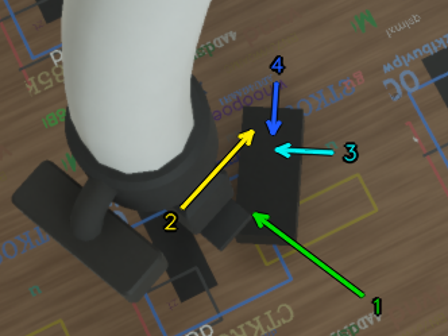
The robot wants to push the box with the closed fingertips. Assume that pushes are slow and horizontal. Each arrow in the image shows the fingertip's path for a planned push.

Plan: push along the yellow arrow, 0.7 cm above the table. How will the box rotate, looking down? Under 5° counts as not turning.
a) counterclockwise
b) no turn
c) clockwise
c
